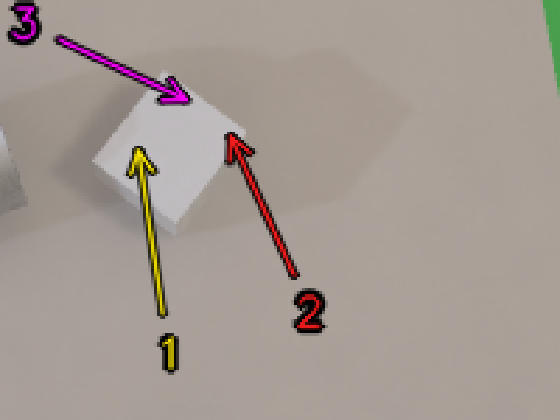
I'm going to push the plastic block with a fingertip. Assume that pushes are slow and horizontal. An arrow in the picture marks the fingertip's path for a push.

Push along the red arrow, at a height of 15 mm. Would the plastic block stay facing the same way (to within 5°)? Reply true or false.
false
